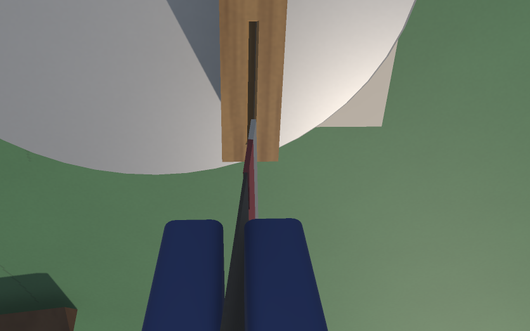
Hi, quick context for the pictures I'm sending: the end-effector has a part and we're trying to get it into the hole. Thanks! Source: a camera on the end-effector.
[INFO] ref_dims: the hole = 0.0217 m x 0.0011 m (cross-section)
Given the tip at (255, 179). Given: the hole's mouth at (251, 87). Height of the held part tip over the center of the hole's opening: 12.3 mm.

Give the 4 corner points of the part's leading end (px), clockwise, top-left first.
(251, 120), (256, 120), (258, 230), (254, 230)
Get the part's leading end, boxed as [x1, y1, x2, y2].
[251, 120, 258, 230]
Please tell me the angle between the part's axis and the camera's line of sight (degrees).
44 deg
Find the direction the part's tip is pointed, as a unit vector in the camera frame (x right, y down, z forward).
[0.09, -0.64, 0.76]
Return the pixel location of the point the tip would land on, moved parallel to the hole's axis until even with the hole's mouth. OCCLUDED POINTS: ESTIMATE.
(252, 122)
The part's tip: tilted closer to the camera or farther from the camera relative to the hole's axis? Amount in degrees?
Farther, 2 deg
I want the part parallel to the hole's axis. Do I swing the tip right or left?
Left
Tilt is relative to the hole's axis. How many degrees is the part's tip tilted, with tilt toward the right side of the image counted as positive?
7°
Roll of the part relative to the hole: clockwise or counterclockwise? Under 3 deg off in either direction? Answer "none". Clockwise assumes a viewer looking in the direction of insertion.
none
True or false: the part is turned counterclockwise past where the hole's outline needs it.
True
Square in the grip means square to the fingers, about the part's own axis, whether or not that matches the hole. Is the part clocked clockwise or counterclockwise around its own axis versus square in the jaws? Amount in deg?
Counterclockwise, 2 deg
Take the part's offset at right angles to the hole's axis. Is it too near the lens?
No
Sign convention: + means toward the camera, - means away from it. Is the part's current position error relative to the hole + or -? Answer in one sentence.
The error is -.
